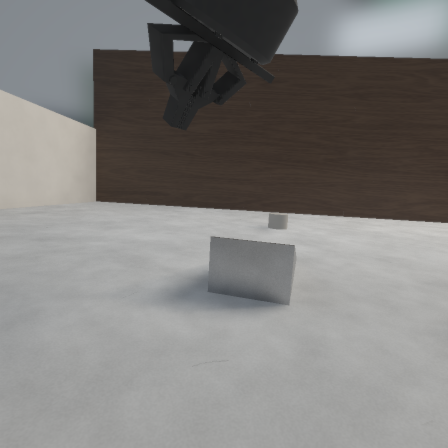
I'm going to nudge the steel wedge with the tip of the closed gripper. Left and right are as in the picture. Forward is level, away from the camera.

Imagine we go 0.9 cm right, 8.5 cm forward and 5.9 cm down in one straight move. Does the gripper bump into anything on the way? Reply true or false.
false
